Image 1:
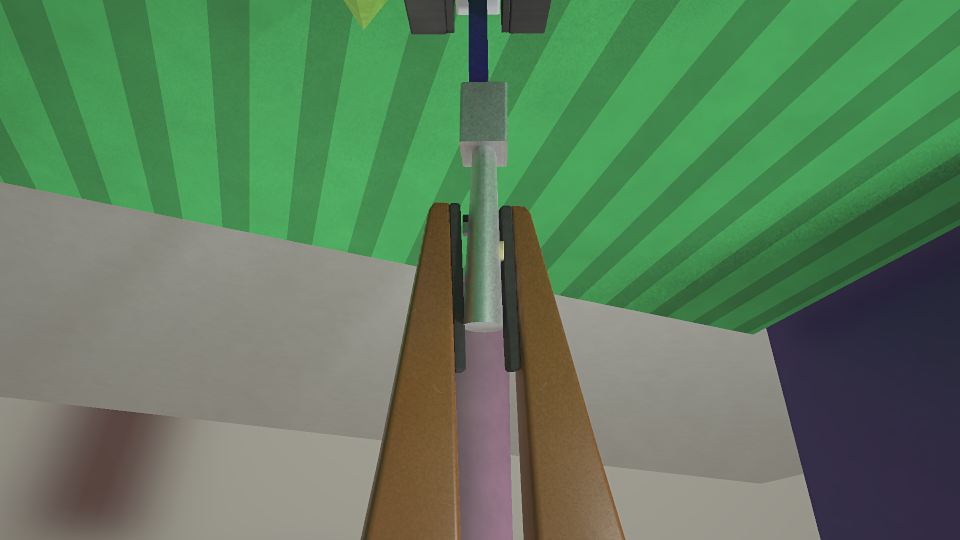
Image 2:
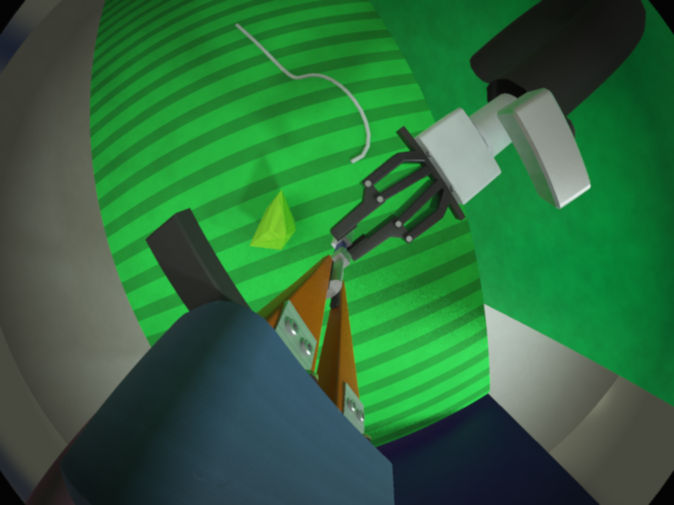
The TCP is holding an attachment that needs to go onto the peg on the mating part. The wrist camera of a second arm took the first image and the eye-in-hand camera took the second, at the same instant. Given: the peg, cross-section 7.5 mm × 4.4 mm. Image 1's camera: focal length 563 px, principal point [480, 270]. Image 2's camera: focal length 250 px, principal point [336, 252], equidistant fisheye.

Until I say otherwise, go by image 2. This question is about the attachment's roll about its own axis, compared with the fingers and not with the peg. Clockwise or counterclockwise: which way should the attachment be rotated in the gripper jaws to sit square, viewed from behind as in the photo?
Clockwise
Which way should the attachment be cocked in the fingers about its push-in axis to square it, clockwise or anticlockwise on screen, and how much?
clockwise, 15°
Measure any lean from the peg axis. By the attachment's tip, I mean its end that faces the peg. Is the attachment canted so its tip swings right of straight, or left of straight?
Right
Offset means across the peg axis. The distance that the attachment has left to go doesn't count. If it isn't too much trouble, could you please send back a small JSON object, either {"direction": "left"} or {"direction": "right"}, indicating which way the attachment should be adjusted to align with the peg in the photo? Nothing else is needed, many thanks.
{"direction": "left"}
